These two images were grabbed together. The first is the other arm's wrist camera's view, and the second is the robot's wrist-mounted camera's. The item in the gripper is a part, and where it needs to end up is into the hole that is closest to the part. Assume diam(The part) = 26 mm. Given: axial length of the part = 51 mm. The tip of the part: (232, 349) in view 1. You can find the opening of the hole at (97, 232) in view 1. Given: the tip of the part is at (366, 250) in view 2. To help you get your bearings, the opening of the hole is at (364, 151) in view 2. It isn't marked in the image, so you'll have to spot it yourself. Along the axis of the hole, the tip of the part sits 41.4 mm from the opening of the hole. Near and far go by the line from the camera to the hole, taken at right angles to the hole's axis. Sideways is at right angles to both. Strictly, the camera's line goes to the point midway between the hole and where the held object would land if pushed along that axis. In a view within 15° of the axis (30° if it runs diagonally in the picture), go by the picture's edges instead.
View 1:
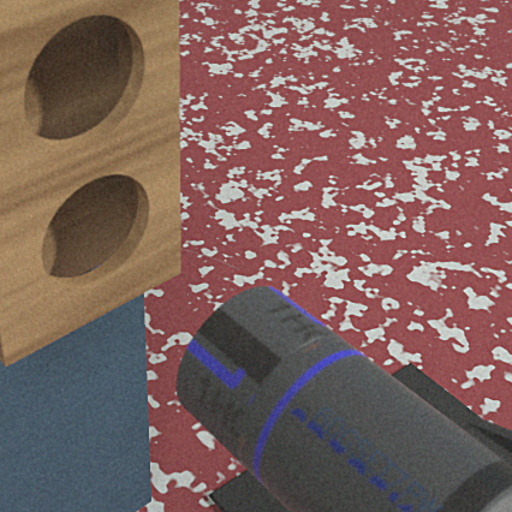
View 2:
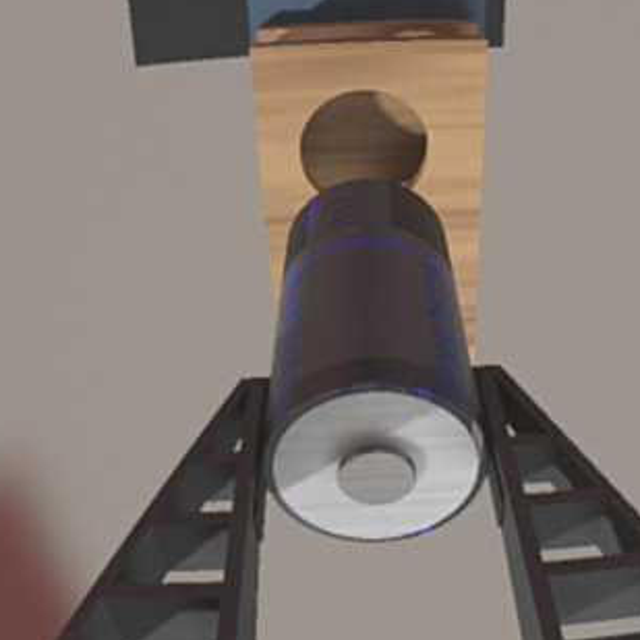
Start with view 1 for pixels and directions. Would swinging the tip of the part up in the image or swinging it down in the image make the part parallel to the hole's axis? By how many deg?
Up, 0.5°
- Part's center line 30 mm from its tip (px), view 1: (365, 463)
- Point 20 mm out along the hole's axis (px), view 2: (365, 192)
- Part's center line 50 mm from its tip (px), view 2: (376, 471)
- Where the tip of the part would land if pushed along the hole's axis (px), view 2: (362, 151)
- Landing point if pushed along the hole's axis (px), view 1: (98, 230)
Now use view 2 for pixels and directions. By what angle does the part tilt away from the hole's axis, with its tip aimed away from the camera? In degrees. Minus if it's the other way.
-0.5
